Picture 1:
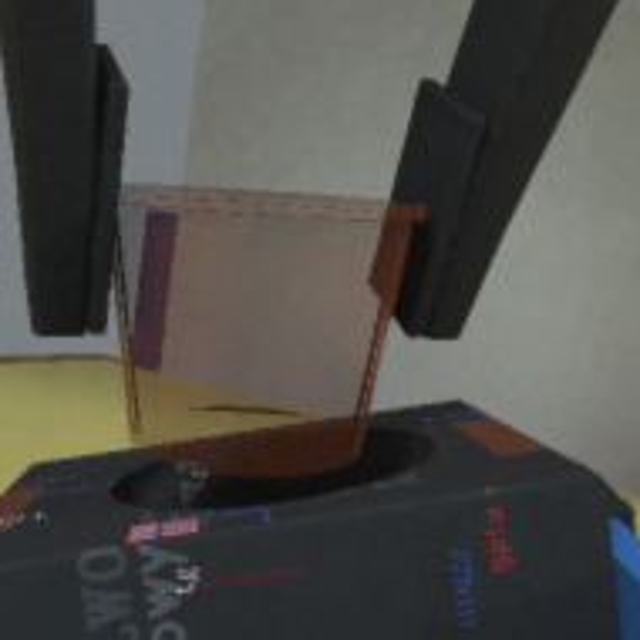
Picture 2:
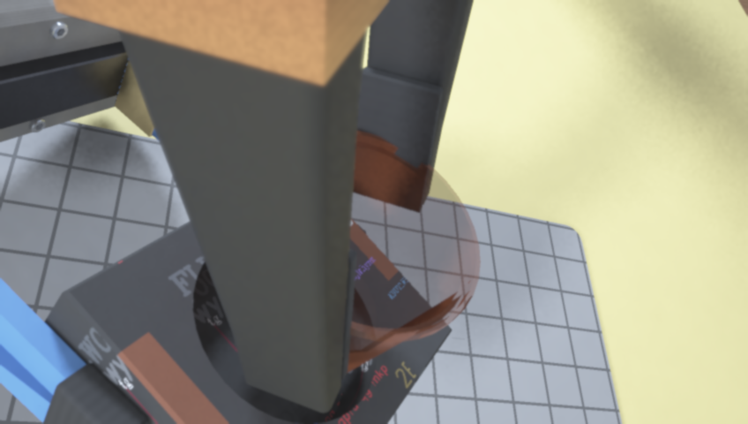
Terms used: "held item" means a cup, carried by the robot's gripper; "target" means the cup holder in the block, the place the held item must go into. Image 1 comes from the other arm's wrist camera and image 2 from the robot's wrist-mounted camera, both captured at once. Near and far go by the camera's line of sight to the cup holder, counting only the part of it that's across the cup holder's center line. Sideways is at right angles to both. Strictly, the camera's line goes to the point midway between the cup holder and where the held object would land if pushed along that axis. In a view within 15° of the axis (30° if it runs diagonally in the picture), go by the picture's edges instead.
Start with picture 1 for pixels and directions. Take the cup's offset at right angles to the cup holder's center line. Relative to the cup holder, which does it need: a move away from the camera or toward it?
toward
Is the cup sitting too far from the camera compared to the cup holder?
Yes
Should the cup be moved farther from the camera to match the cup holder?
No
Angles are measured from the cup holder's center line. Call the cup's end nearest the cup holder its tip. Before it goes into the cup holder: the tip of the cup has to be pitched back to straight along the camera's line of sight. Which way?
Toward the lens
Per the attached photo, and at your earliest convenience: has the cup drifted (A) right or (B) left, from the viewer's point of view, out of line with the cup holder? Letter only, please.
B
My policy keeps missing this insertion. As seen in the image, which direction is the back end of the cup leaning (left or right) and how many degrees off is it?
Right, 12 degrees
